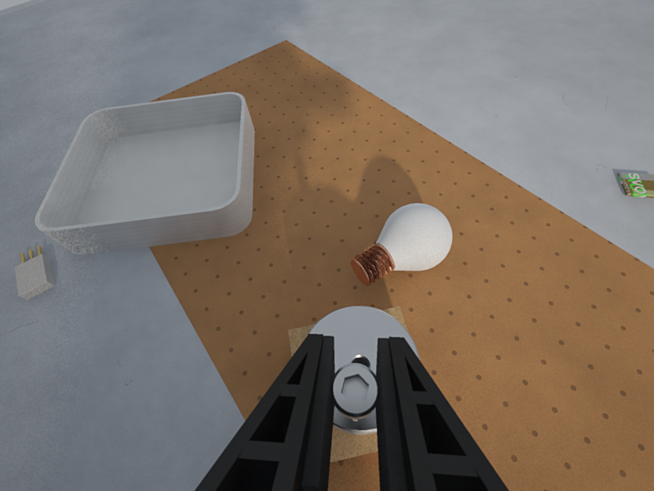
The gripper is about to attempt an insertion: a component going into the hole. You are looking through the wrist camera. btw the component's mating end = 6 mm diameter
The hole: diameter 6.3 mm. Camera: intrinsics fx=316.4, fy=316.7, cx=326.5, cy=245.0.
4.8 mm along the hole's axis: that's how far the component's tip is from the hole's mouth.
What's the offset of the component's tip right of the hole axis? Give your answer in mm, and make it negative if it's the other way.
-2.4
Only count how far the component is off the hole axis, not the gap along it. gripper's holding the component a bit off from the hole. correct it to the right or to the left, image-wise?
to the right
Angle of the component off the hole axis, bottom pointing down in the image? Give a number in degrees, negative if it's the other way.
0.0
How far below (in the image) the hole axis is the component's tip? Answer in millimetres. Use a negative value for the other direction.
13.5
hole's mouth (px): (360, 366)
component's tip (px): (354, 410)
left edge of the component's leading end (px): (345, 410)
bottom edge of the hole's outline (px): (360, 376)
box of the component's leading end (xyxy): [345, 399, 364, 421]
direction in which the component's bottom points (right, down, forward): [0.07, 0.53, 0.84]
